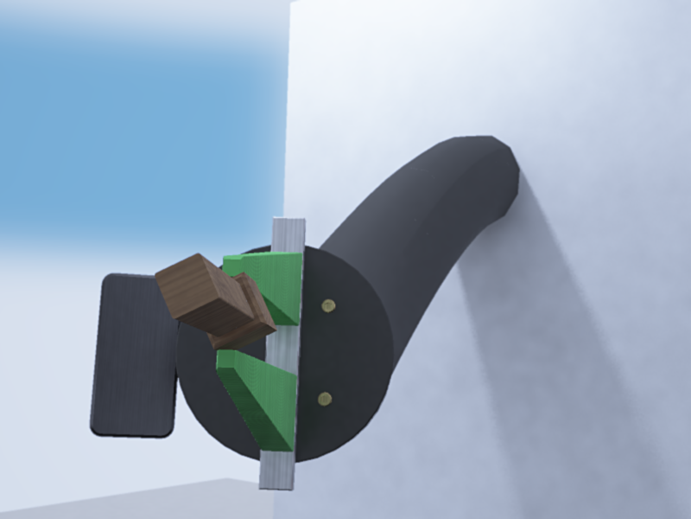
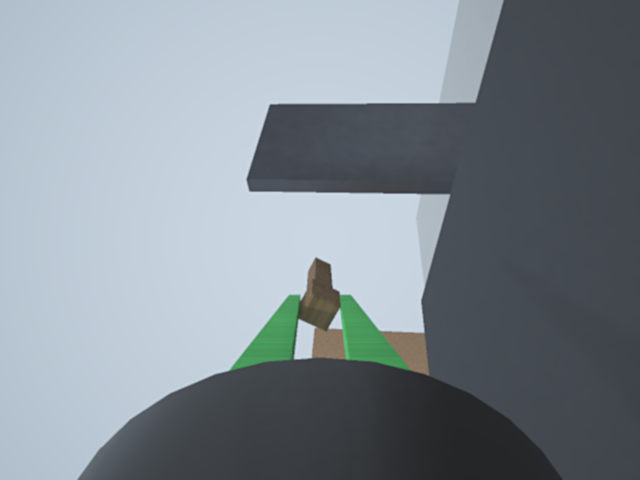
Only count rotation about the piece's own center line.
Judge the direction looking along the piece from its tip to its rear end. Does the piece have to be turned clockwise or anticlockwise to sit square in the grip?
clockwise
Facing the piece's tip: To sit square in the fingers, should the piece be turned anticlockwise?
no
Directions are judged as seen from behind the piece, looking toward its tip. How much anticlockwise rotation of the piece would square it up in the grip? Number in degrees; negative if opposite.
27
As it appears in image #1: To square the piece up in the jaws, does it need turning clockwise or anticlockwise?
clockwise
